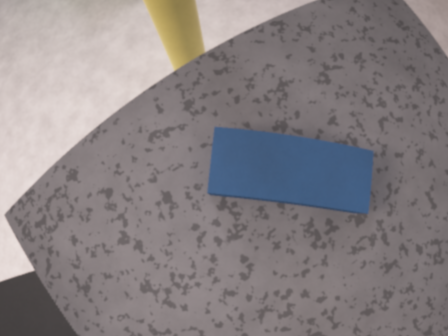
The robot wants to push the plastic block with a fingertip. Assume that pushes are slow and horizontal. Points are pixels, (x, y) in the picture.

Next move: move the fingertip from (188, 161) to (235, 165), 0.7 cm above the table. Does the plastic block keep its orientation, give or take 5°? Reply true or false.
true
